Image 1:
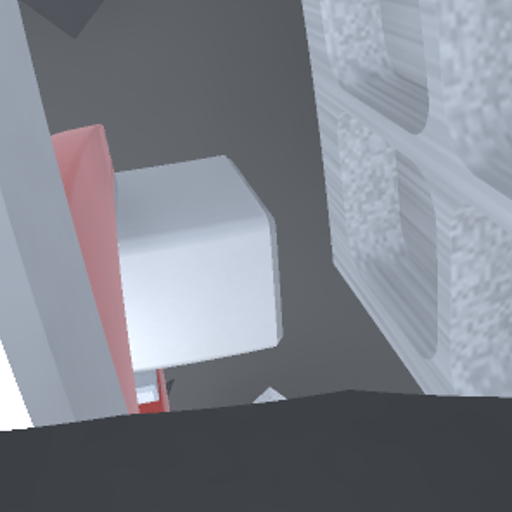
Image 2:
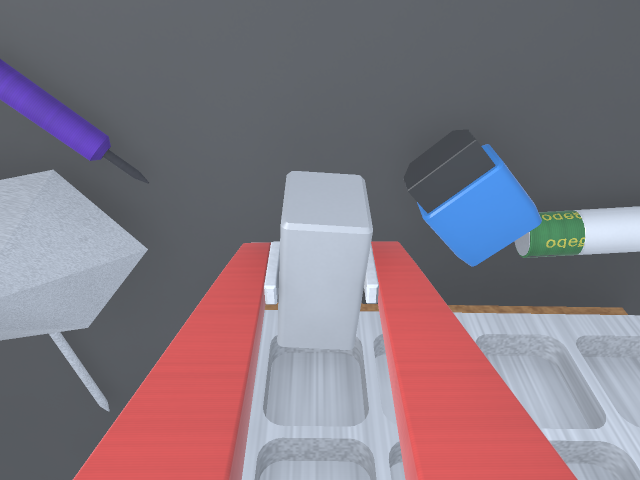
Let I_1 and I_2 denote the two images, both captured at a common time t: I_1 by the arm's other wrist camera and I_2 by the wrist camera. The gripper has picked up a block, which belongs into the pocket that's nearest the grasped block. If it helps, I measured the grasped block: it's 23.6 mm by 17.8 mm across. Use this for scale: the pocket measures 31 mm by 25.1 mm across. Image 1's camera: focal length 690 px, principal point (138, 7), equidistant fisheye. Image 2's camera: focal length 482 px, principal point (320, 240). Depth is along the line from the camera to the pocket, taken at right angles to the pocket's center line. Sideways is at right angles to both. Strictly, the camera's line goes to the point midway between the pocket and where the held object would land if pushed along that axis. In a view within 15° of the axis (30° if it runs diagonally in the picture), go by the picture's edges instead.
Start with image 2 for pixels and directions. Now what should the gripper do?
Tilt the block's rear end 3 degrees to the left and 2 degrees away from the viewer, pivoting on its leading end. Move the block 5.1 mm toward the viewer. Then slide it straight in.
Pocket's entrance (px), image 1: (383, 228)
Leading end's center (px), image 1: (255, 243)
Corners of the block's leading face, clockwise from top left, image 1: (231, 159), (275, 220), (283, 339), (240, 260)
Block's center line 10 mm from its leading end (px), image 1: (177, 257)
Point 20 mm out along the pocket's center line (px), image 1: (225, 267)
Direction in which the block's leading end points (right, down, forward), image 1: [0.99, -0.14, 0.08]
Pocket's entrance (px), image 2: (316, 373)
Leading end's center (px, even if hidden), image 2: (315, 315)
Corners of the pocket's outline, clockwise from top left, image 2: (271, 330), (360, 332), (370, 426), (260, 425)
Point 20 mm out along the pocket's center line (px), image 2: (317, 314)
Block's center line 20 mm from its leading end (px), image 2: (321, 249)
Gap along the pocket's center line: 15.2 mm
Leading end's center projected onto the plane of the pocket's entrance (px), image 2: (314, 358)
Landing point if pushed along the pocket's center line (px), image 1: (368, 215)
